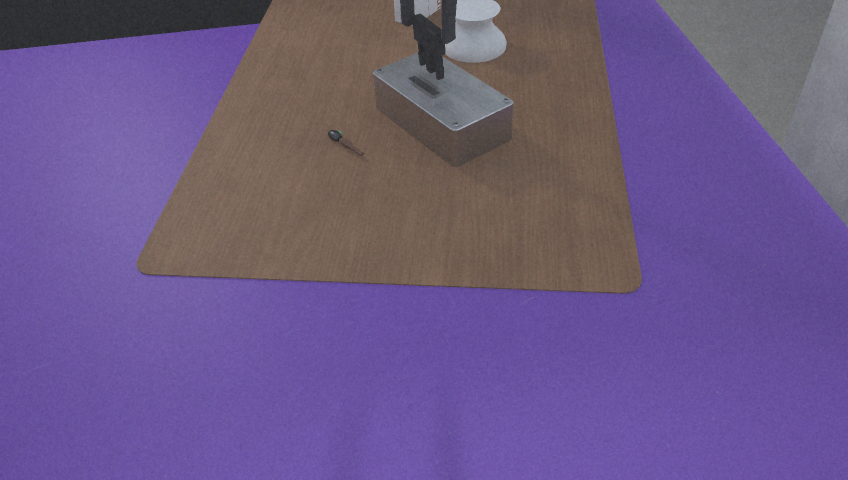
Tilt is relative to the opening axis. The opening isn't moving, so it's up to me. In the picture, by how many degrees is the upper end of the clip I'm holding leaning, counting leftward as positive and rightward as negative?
2°
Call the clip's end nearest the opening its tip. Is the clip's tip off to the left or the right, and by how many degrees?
The right, 2°
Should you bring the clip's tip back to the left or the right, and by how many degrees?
The left, 2°
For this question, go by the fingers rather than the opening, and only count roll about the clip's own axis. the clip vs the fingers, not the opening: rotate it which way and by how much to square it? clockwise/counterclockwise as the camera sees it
counterclockwise, 15°
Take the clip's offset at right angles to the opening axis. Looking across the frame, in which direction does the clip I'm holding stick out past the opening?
To the right.
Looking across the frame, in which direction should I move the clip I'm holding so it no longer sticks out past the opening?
To the left.
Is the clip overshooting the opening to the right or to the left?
right
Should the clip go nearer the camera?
Yes
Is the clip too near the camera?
No
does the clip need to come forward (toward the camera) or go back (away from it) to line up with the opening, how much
forward, 21 mm
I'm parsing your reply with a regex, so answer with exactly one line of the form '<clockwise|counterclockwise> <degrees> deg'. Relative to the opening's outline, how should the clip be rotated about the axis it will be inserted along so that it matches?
counterclockwise 7 deg
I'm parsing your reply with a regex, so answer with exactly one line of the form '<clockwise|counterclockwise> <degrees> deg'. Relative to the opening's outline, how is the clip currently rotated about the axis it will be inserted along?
clockwise 7 deg
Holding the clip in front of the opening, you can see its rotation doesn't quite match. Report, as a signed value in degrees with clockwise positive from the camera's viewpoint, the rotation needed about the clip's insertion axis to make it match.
-7 degrees
